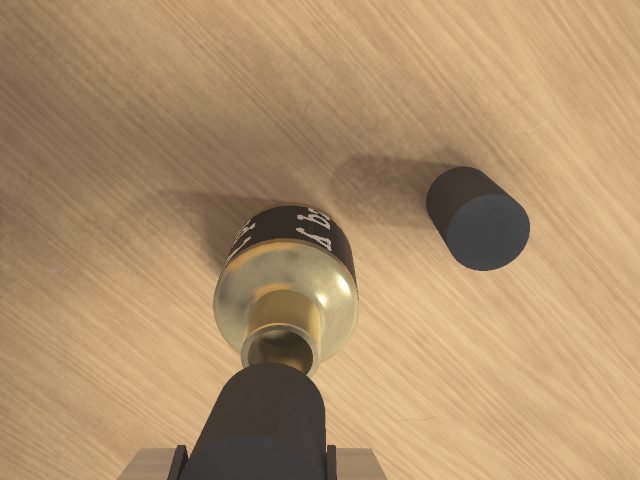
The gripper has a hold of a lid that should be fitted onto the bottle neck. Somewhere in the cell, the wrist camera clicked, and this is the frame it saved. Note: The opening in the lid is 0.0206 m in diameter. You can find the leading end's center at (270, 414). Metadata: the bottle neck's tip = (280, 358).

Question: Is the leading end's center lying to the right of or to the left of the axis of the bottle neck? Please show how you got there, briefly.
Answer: Leading end at (270, 414), bottle neck at (280, 358)
Gap along the axis ≈ 19.6 mm
Pushed straight on, it lands at (277, 359)
Its miss has a component of 2.5 px to the left
Scale that way ≈ 4.06 px/mm
Offset = 2.5 / 4.06 = 0.6 mm
=> Left

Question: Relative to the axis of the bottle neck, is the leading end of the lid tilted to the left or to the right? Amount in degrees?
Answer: Right, 2°

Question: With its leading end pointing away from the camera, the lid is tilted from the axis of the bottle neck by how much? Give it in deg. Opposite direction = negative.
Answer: 16
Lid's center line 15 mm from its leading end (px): (262, 451)
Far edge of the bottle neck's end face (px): (276, 390)
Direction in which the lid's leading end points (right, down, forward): [0.00, -0.11, 0.99]
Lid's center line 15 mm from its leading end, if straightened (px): (263, 471)
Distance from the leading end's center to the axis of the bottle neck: 0.8 mm
